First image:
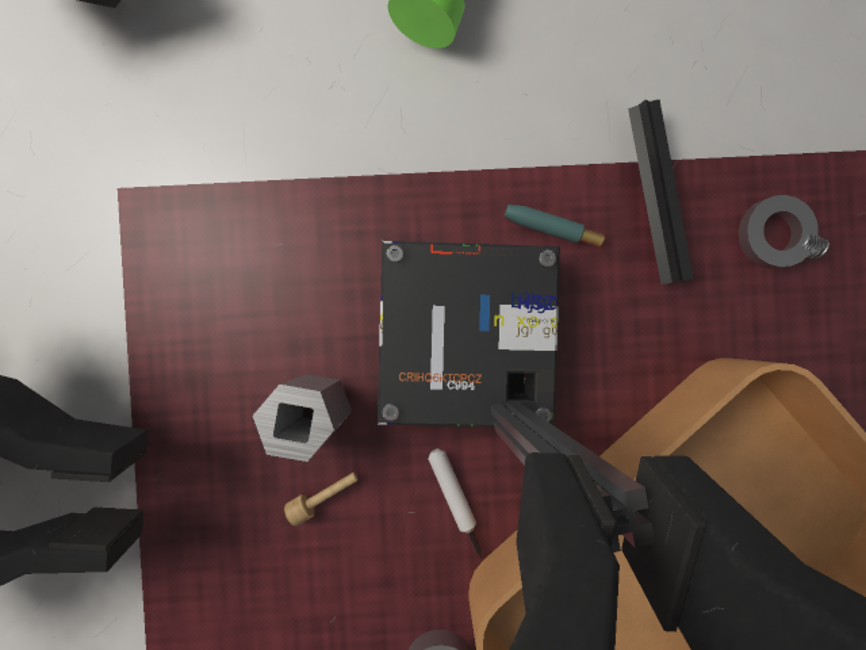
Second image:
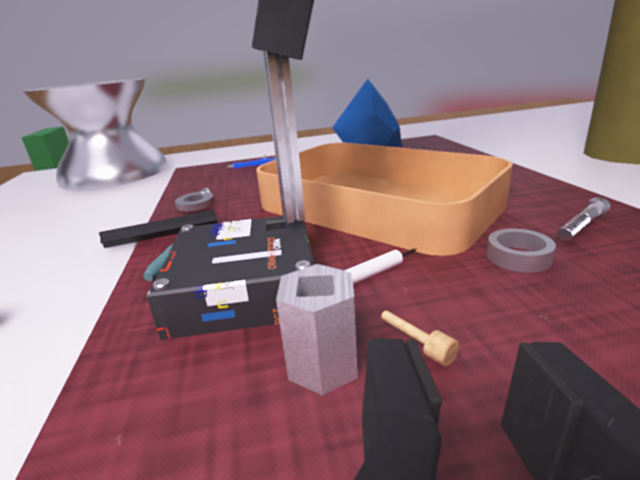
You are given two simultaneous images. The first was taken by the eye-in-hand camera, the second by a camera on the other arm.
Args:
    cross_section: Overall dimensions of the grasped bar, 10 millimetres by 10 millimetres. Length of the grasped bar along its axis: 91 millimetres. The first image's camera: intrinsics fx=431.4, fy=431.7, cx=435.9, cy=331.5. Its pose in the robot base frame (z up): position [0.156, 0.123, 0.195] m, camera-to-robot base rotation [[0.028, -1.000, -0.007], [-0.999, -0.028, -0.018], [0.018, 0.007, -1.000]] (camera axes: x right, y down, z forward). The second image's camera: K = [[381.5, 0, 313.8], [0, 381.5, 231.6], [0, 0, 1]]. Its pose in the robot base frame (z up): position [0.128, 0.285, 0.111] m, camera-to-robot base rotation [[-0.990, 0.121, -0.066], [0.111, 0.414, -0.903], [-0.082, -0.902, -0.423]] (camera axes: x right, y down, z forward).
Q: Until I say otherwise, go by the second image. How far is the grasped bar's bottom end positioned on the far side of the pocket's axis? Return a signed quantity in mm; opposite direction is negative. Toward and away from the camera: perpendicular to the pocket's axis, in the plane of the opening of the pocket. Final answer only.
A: -7.4
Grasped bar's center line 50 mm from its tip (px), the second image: [283, 124]
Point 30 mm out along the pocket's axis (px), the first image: [541, 399]
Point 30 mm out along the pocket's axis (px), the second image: [269, 173]
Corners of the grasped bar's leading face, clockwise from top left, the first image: [490, 405], [515, 400], [520, 425], [495, 430]
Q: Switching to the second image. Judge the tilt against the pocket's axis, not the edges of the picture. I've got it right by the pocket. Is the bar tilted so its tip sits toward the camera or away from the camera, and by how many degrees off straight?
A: Tip toward the camera, 3°
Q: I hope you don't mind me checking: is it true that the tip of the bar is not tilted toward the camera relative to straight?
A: No
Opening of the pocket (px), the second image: [276, 224]
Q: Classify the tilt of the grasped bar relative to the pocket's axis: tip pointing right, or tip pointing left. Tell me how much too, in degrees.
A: 0°
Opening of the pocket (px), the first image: [522, 387]
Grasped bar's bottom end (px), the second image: [294, 218]
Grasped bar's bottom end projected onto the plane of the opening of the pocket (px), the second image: [295, 227]
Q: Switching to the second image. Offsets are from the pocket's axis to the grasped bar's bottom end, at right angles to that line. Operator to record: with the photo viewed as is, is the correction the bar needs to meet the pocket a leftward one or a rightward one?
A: Leftward
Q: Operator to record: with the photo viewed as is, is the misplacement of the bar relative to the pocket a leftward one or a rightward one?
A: Rightward
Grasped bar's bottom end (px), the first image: [505, 415]
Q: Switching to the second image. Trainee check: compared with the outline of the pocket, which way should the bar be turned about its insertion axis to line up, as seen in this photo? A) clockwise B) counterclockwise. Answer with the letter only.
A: A
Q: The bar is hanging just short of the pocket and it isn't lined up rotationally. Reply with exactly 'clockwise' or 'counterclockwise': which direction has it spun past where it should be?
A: counterclockwise
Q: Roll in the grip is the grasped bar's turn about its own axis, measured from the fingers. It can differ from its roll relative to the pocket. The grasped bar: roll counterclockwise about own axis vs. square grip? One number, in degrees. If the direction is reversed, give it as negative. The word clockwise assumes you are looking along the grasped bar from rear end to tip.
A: +13
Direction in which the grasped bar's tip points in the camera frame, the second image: [0.09, 0.92, 0.38]
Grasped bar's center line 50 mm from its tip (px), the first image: [547, 453]
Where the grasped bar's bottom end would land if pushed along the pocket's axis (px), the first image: [502, 412]
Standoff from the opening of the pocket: 5.6 mm
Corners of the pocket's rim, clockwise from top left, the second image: [266, 222], [285, 220], [285, 227], [266, 229]
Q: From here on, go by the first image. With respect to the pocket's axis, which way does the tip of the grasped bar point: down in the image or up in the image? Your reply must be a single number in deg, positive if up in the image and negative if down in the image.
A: 0
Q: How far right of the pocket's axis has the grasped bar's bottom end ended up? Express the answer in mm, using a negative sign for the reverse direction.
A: -7.6
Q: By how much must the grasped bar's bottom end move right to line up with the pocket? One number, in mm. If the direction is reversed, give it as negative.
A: +7.6
